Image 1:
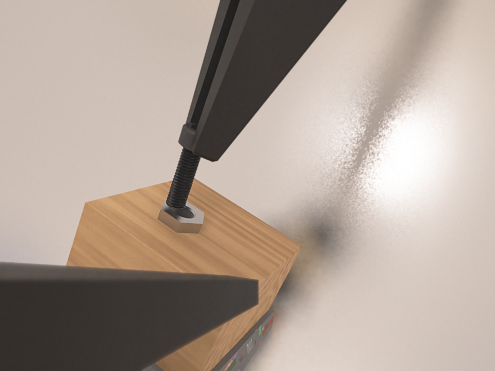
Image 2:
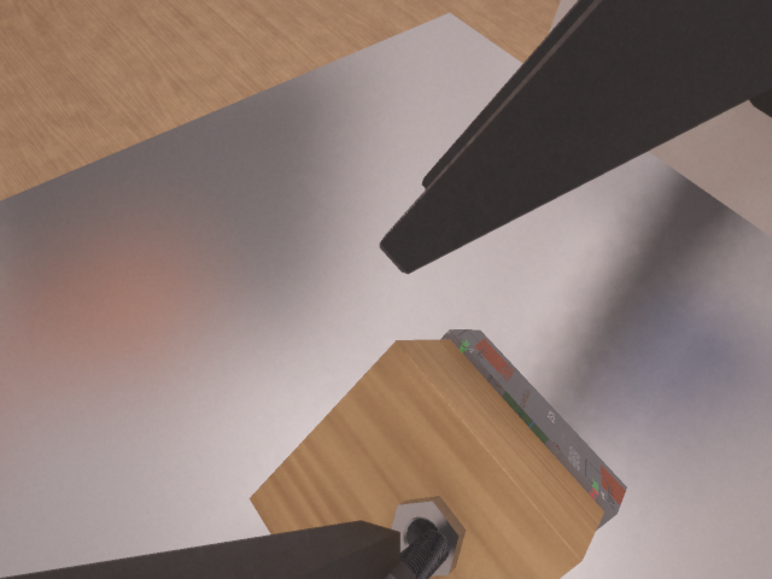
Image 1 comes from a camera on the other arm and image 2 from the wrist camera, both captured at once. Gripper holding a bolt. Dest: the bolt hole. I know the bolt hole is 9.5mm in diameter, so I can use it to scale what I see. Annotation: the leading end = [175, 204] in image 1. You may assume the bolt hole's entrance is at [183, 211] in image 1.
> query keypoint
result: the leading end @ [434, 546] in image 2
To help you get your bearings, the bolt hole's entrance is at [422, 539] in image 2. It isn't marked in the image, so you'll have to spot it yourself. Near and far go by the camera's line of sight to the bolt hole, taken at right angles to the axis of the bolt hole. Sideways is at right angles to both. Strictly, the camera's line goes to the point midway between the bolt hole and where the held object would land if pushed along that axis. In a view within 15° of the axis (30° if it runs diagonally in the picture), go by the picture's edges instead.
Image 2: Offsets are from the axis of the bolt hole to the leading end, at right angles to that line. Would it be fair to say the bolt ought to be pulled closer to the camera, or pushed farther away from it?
pushed
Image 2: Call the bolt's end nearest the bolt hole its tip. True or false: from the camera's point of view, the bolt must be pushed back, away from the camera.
True
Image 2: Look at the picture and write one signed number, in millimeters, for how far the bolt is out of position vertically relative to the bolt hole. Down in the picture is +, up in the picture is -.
+3.1 mm
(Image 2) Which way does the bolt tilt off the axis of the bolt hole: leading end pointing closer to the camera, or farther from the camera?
farther
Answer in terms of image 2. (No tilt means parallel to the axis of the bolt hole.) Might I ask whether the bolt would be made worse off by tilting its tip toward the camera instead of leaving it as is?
No
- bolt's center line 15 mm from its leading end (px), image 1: [185, 172]
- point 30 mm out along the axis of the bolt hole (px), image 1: [209, 145]
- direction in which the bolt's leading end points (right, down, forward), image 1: [-0.33, 0.85, 0.40]
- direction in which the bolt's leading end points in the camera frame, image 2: [0.41, 0.10, 0.91]
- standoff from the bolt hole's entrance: 1.7 mm
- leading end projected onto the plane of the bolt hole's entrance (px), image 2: [437, 544]
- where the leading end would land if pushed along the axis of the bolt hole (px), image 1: [173, 208]
